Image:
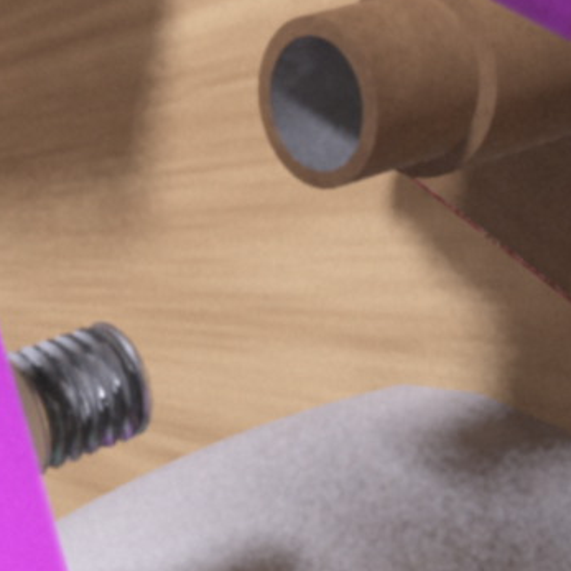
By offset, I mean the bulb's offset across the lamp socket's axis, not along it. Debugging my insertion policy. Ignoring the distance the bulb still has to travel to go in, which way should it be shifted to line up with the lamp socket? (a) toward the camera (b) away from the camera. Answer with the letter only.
a
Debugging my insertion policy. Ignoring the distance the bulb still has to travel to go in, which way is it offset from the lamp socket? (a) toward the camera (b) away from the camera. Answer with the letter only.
b
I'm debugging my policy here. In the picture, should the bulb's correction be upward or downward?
Upward
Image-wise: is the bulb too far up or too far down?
Too far down
